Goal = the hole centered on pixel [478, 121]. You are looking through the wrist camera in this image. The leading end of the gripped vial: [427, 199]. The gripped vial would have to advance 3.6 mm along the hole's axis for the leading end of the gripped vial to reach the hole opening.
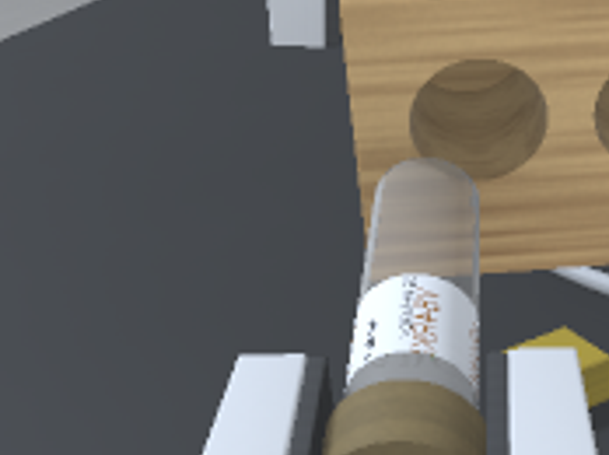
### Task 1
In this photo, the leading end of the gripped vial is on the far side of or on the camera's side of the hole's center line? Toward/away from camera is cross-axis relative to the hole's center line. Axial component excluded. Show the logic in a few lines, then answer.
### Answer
Tip at [427, 199], hole at [478, 121]
Gap along the axis ≈ 3.6 mm
Pushed straight in, it lands at [426, 182]
Its miss has a component of 54.8 px away from the camera
Scale that way ≈ 7.24 px/mm
Offset = 54.8 / 7.24 = 7.6 mm
So: far side
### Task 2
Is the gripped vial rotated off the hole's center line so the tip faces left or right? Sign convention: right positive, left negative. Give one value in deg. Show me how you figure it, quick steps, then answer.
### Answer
Tip at [427, 199]
30 mm back along its center line: [414, 358]
If it were straight, that would be at [440, 368]
The difference has a component of 24.4 px left
At about 10.17 px/mm, that's 24.4 / 10.17 = 2.4 mm
Its tail end leans asin(2.4 / 30) = 5° that way, so its tip points right
So: +5
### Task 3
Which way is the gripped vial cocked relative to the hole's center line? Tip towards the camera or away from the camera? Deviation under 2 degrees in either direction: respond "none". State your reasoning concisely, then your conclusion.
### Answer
Tip at [427, 199]
30 mm back along its center line: [414, 358]
If it were straight, that would be at [440, 368]
The difference has a component of 11.5 px towards the camera
At about 7.61 px/mm, that's 11.5 / 7.61 = 1.5 mm
Its tail end leans asin(1.5 / 30) = 3° that way, so its tip points away from the camera
So: away
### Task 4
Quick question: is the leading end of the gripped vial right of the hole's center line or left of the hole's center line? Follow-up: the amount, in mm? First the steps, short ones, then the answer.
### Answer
Tip at [427, 199], hole at [478, 121]
Gap along the axis ≈ 3.6 mm
Pushed straight in, it lands at [426, 182]
Its miss has a component of 58.6 px left
Scale that way ≈ 8.46 px/mm
Offset = 58.6 / 8.46 = 6.9 mm
So: left, 6.9 mm
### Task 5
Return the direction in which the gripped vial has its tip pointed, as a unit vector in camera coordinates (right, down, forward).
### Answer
[-0.01, -0.59, 0.80]
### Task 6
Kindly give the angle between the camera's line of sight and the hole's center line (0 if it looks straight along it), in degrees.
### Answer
31 degrees
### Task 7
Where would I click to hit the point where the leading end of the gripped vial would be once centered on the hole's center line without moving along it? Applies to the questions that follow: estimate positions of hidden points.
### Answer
[481, 137]
